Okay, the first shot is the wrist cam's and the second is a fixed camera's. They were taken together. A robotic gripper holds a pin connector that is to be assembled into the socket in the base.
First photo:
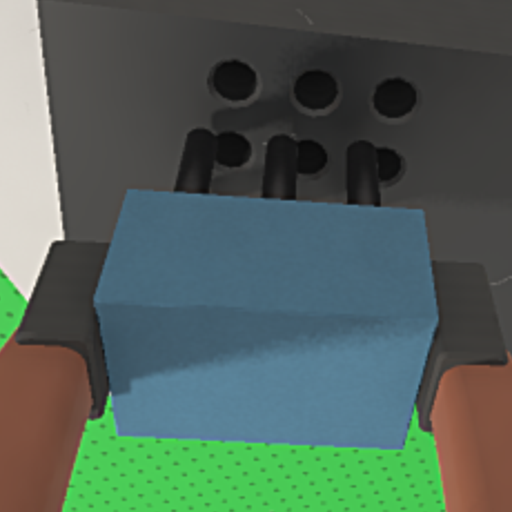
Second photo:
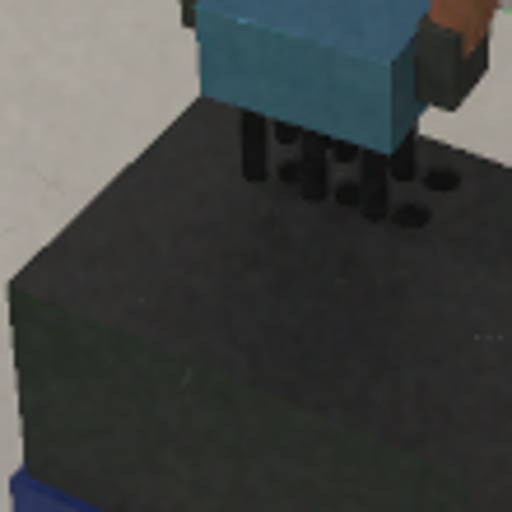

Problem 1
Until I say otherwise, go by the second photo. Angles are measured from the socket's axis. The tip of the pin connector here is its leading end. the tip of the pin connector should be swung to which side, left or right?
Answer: left
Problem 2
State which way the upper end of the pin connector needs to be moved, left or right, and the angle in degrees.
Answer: Right, 2 degrees
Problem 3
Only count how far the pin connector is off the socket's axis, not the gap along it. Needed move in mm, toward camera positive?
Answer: -4.8 mm
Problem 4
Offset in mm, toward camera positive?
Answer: 4.8 mm
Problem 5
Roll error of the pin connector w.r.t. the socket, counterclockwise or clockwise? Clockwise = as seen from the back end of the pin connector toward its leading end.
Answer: Counterclockwise
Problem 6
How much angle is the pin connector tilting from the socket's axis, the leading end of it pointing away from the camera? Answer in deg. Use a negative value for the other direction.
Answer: 2
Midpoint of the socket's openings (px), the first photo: [311, 127]
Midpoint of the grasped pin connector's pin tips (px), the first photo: [280, 179]
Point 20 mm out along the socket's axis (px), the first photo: [311, 205]
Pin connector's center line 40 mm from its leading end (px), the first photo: [264, 382]
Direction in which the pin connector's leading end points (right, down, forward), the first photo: [0.00, -0.68, 0.73]
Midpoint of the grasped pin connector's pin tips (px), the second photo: [329, 174]
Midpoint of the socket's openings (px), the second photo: [368, 174]
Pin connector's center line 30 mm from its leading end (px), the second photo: [326, 41]
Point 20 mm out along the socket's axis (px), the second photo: [371, 87]
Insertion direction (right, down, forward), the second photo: [-0.01, 0.76, 0.65]
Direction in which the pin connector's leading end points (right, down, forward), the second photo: [0.02, 0.74, 0.67]
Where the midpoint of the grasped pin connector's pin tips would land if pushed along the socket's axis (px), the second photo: [329, 189]
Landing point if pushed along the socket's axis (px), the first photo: [281, 166]
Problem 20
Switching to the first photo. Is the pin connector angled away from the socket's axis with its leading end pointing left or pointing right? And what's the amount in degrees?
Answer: Right, 1°
